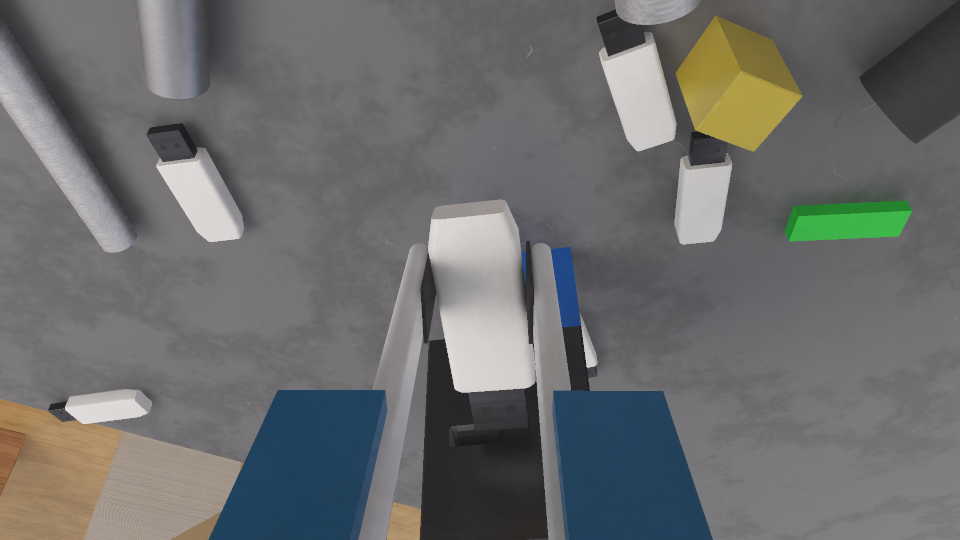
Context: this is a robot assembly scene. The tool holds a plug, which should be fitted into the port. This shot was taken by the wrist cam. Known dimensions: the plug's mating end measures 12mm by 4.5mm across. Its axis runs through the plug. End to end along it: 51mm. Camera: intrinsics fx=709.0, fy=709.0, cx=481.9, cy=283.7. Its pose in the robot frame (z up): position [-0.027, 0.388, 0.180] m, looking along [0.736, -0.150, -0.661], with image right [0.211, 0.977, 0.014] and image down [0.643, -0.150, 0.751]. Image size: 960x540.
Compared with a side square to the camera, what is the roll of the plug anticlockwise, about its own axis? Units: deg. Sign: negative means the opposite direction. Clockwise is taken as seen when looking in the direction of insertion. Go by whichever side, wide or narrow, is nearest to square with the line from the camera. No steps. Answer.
-8

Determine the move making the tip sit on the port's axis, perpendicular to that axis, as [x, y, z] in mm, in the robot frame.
[-0.4, -6.3, -0.3]

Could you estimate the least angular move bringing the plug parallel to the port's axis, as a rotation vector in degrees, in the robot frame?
[1, 21, 0]

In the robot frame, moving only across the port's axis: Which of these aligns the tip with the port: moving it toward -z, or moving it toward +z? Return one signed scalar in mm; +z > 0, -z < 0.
-0.3

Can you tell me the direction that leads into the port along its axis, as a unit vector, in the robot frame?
[1.00, -0.07, 0.00]

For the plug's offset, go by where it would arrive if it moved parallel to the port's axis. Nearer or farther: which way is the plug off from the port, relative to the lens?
Nearer

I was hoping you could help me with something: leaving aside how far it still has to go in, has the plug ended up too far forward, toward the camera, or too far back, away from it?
forward

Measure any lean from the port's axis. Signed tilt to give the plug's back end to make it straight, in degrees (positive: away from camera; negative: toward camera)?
-21°

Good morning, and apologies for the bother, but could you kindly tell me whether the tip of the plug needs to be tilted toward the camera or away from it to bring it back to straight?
Away

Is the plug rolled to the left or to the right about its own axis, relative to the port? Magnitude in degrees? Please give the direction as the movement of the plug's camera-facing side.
2° left

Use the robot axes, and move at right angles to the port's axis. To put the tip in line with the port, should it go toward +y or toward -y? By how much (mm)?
6.3 mm -y

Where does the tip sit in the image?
(502, 423)

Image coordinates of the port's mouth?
(477, 434)

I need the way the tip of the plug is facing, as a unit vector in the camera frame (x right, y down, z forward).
[0.14, 0.88, 0.46]

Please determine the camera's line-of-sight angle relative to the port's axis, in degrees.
30

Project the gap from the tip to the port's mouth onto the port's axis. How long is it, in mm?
4.2 mm

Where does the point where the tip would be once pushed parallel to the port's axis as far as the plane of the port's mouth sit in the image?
(504, 433)

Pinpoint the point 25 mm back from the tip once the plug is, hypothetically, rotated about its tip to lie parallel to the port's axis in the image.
(486, 358)

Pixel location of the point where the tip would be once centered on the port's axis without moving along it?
(474, 424)
